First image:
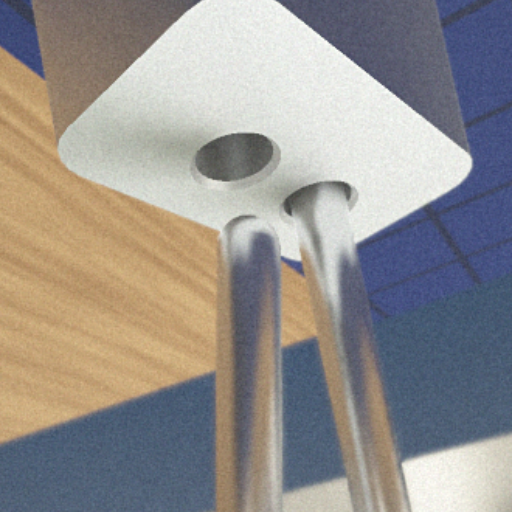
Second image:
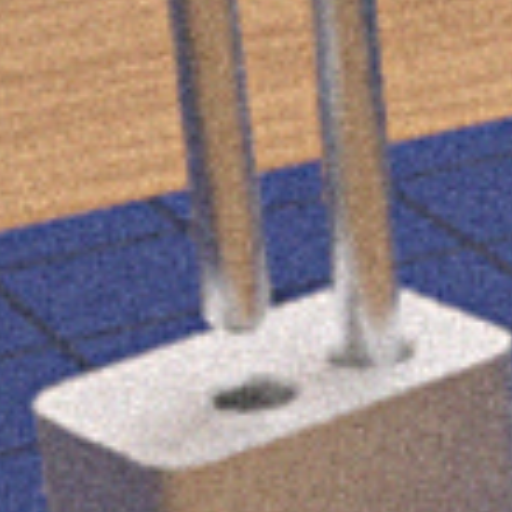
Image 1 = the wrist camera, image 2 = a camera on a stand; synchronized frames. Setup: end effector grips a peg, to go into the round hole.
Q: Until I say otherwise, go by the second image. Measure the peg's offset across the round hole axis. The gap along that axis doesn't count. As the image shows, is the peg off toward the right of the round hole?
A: No

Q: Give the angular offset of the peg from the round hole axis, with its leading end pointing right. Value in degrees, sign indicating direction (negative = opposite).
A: 1

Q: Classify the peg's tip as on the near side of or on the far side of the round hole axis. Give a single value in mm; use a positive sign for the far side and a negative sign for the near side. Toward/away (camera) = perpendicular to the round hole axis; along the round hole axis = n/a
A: 0

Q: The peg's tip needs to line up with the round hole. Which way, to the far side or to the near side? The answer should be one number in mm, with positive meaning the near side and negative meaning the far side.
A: 0

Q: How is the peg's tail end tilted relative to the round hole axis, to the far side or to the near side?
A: near side

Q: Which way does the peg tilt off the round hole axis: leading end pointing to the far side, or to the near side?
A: far side
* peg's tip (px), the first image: (248, 219)
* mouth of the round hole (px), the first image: (235, 163)
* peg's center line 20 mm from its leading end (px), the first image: (249, 398)
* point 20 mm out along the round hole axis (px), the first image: (269, 334)
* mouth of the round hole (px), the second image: (253, 393)
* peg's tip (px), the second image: (239, 329)
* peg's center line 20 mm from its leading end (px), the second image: (220, 160)
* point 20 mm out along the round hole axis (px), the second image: (235, 211)
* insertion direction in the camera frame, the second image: [0.07, 0.91, 0.42]
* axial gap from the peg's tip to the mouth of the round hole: 7 mm
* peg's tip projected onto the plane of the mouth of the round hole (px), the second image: (245, 393)
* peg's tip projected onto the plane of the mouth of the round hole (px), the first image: (236, 158)
